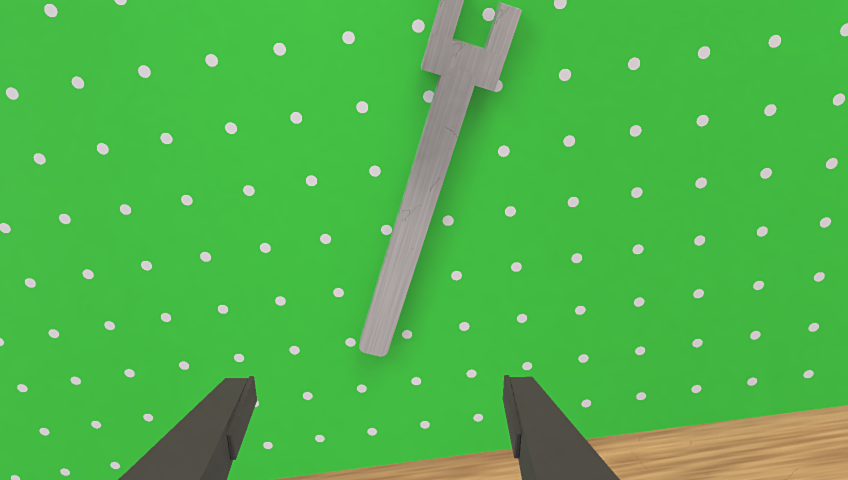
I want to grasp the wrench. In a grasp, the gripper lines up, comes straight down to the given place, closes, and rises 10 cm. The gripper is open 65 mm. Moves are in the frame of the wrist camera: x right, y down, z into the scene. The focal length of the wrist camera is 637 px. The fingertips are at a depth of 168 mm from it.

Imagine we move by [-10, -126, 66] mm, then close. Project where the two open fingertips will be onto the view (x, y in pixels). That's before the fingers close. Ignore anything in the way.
[275, 0] and [452, 0]

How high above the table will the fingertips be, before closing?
3 mm

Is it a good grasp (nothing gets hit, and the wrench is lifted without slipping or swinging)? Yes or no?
No

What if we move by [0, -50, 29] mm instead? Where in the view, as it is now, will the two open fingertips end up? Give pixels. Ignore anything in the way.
[280, 204] and [491, 203]

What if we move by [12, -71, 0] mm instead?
[300, 119] and [547, 119]

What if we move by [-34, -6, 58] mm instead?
[203, 332] and [386, 331]

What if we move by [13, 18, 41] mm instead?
[330, 413] and [528, 412]
